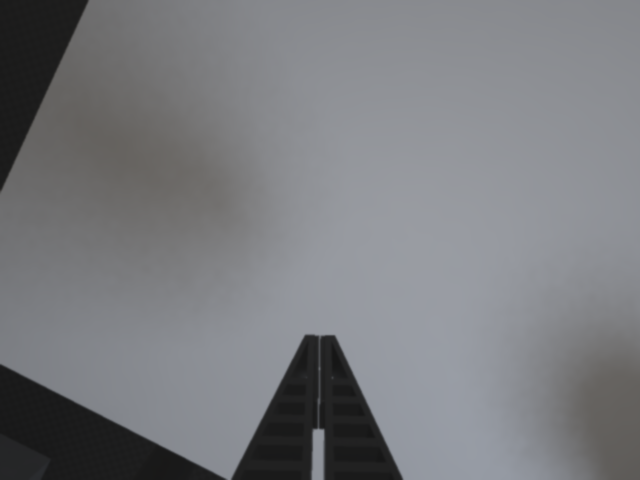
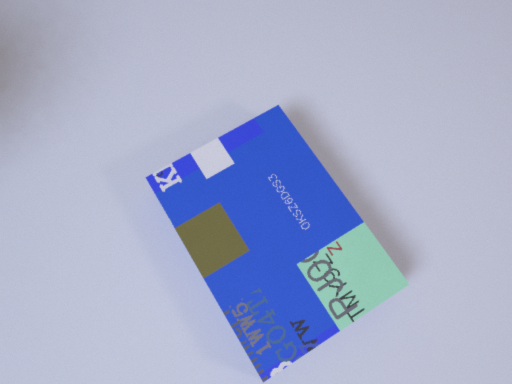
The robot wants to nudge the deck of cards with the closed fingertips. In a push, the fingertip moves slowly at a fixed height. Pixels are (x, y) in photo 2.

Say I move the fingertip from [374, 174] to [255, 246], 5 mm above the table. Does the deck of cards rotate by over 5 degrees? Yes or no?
No
